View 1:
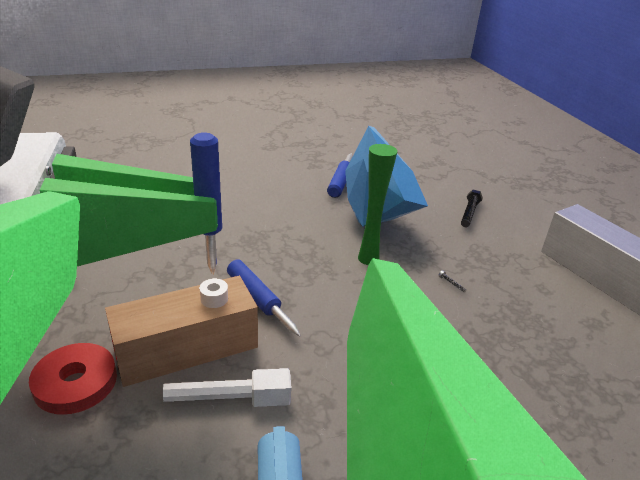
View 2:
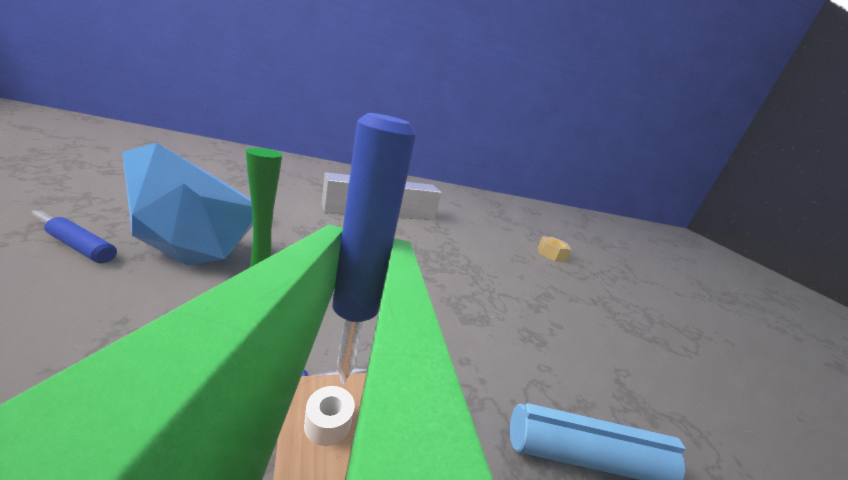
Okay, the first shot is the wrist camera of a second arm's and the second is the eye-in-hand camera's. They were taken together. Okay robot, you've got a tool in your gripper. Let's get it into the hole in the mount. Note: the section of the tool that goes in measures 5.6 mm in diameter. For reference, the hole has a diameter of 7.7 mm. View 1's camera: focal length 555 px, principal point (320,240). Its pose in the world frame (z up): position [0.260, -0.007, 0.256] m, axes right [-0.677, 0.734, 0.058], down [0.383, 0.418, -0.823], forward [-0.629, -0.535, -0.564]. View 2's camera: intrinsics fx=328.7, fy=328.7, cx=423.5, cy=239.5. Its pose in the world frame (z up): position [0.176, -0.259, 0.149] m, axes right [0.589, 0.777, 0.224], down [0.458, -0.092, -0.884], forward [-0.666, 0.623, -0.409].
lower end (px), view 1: (212,274)
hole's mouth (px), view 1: (213,287)
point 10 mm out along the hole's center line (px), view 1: (212,273)
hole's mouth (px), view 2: (330,405)
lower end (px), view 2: (342,383)
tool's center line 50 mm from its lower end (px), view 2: (365,254)
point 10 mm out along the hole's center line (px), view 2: (334,385)
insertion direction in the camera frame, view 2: [-0.22, 0.88, 0.41]
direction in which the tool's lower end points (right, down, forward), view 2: [-0.22, 0.88, 0.41]
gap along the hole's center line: 11.5 mm
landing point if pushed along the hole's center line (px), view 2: (338,406)
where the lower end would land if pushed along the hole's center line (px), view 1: (213,290)

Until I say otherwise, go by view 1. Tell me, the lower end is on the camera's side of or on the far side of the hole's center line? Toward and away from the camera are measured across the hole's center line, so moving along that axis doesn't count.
camera's side

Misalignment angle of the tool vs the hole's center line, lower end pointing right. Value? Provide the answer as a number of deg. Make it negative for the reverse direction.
0
